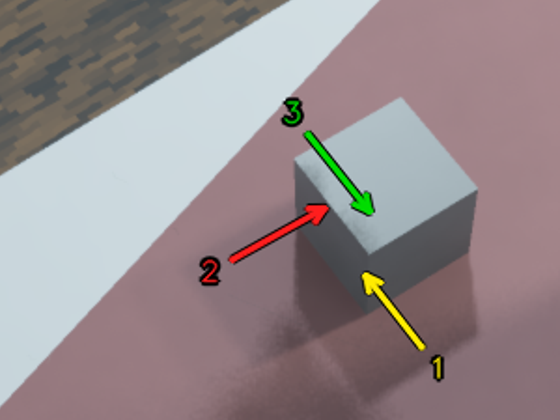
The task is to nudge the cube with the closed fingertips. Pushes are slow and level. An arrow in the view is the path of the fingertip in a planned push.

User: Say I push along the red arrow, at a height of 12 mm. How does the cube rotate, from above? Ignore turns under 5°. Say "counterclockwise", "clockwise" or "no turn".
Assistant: clockwise
